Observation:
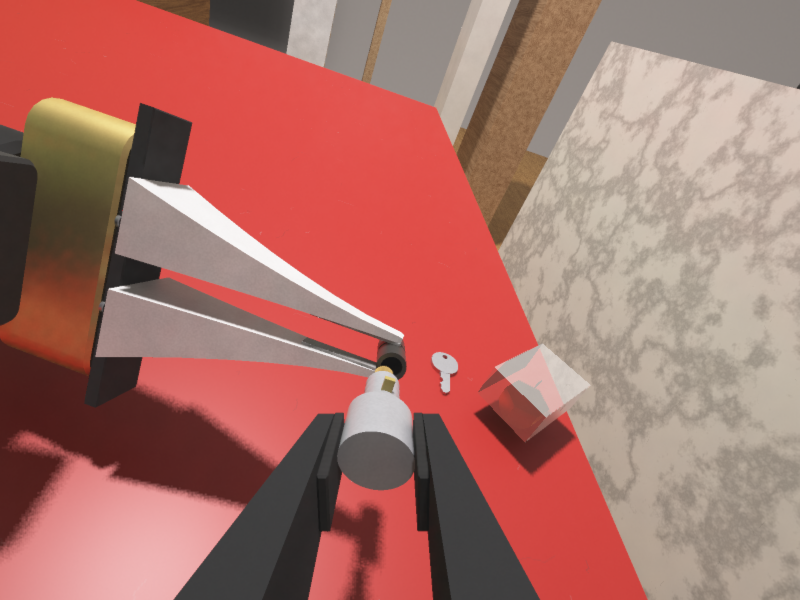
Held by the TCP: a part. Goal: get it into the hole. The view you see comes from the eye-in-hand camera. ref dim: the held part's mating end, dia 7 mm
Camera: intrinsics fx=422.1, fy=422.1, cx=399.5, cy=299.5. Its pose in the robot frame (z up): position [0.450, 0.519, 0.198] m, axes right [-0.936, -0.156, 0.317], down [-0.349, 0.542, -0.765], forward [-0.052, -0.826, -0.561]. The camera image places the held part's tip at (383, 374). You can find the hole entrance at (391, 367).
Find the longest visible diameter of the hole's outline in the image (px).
22 px
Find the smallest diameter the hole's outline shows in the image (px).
20 px
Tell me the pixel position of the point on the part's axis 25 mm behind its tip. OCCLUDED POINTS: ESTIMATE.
(380, 407)
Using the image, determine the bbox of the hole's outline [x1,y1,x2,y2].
[380, 356, 402, 377]
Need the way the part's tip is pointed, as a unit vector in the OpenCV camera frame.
[-0.01, -0.22, 0.97]
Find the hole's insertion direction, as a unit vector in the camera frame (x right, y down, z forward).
[-0.02, -0.22, 0.97]
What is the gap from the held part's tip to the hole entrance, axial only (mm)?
1.6 mm
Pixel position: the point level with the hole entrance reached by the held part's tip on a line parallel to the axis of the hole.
(383, 373)
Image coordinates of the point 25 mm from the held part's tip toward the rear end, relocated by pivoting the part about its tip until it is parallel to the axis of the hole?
(382, 407)
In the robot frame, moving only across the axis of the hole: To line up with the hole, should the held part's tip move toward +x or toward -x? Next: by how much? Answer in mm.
-x, 1.8 mm
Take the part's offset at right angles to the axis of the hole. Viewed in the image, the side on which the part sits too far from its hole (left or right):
Left
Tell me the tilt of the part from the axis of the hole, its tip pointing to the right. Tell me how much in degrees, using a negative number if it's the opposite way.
1
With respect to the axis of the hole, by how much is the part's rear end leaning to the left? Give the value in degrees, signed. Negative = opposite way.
1
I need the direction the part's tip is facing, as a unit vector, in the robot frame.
[0.03, -0.93, -0.38]
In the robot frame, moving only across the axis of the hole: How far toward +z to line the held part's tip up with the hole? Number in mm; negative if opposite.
2.9
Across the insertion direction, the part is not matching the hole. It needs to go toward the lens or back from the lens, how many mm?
Toward the lens, 2.3 mm.
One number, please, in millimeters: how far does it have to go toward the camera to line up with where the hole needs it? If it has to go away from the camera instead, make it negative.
+2.3 mm
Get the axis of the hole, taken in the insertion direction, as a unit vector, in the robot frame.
[0.05, -0.92, -0.38]
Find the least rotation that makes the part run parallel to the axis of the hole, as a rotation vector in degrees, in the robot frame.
[0, 0, 1]
